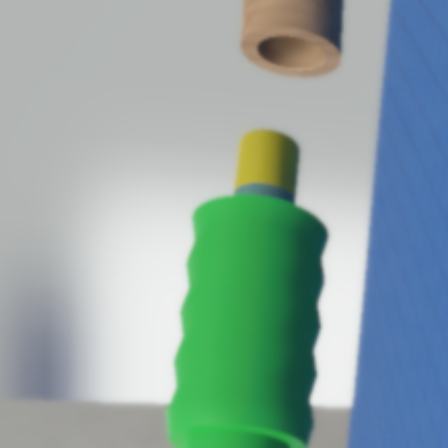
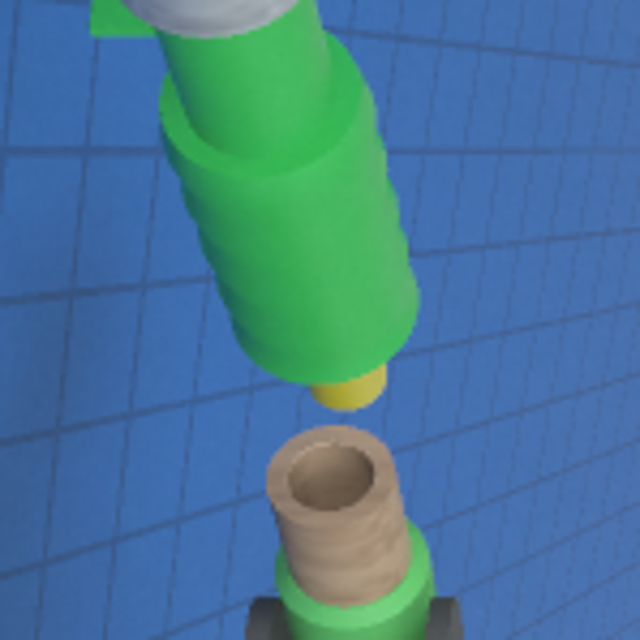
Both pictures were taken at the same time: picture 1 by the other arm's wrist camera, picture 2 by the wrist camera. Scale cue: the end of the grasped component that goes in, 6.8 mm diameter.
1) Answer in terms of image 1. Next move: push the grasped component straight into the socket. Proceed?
No. Swing the grasped component's back end 2° right and 9° farther from the camera, pivoting on its leading end. Shift the grasped component 1.7 mm right and 3.2 mm closer to the camera. Then push it straight in.
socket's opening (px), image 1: (291, 53)
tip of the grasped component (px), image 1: (270, 145)
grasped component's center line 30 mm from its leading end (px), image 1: (244, 391)
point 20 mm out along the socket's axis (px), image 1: (282, 220)
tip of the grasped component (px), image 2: (347, 377)
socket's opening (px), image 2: (330, 476)
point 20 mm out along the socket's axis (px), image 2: (292, 317)
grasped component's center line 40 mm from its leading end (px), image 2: (247, 55)
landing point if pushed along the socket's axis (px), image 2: (363, 452)
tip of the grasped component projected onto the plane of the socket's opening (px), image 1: (275, 65)
